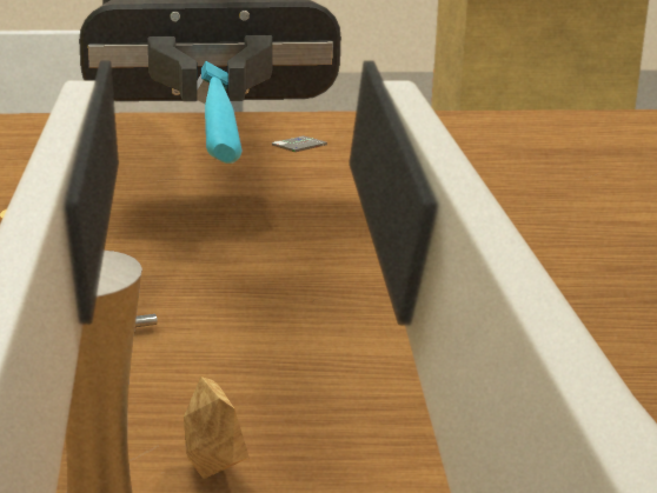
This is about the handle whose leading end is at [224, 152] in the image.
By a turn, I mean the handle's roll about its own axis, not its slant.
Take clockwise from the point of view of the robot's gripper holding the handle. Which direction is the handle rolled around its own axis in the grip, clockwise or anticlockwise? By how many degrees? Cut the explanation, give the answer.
30° anticlockwise
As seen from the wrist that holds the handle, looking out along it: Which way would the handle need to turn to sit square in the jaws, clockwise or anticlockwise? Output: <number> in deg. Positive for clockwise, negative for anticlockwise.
30
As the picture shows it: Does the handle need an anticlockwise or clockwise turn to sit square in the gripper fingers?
Anticlockwise
